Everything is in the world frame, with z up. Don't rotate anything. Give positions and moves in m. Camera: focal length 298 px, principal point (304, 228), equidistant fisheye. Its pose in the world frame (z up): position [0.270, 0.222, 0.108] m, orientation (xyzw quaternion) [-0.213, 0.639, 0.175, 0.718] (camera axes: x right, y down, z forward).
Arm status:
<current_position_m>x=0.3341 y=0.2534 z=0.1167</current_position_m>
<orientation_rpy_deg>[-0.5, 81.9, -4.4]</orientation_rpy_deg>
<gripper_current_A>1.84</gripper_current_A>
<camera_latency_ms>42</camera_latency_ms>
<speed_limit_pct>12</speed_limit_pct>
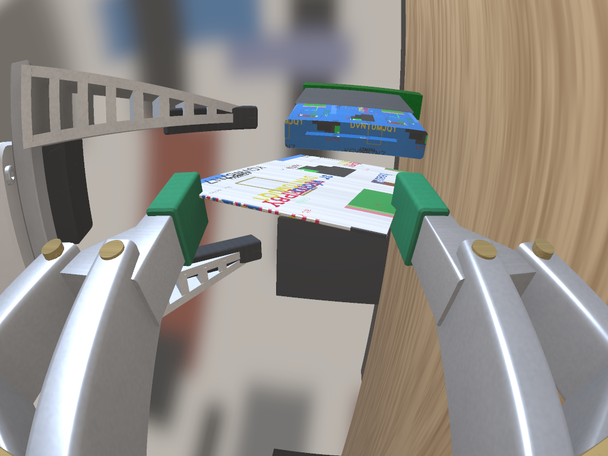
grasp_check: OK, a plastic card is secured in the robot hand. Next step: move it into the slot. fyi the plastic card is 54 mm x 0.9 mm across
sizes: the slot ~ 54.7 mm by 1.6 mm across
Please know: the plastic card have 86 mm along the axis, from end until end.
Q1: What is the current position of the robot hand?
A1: x=0.3341 y=0.2534 z=0.1167
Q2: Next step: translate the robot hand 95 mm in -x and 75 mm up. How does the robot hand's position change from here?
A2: x=-0.0950 y=0.0000 z=0.0750
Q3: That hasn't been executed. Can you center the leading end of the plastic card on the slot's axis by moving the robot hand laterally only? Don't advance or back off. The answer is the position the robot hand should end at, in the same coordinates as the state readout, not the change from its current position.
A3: x=0.3341 y=0.2533 z=0.1167
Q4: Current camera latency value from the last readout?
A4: 42 ms
